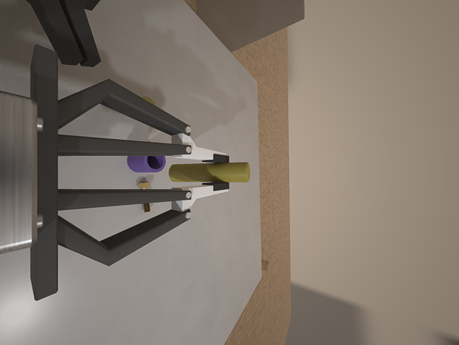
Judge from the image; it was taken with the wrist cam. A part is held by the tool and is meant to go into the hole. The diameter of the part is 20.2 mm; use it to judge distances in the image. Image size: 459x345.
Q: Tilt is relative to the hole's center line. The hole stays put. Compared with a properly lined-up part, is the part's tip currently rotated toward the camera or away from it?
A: The tip is rotated 16° toward the camera.
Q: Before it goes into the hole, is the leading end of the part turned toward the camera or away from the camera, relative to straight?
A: toward
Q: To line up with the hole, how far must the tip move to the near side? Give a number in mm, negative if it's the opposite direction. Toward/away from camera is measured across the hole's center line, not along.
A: -1
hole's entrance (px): (155, 160)
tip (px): (173, 173)
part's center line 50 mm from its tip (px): (215, 172)
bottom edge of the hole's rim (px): (156, 169)
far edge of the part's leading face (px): (177, 172)
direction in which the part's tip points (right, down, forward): [-0.97, 0.01, 0.26]
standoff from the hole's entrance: 32 mm
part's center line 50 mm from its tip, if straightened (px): (208, 173)
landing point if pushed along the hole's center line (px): (155, 173)
